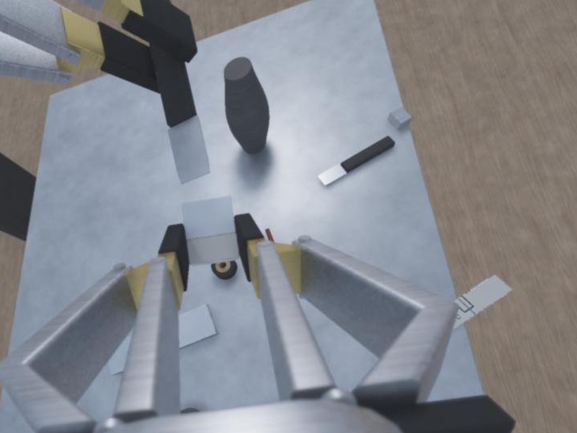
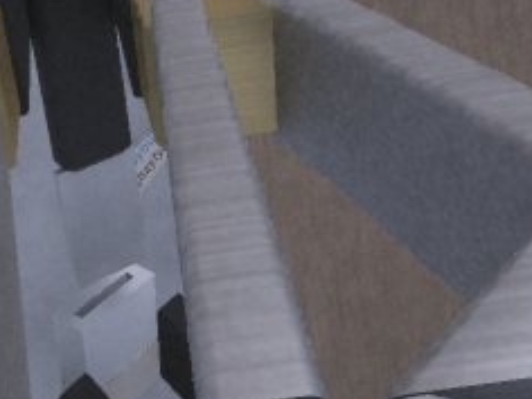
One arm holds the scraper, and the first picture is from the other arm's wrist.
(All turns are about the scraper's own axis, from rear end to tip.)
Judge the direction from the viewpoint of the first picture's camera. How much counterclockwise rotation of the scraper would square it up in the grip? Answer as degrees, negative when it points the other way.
25

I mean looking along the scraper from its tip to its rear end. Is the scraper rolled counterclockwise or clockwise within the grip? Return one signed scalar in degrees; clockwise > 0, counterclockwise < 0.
25

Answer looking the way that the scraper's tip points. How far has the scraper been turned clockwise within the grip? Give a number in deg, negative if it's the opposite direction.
-25
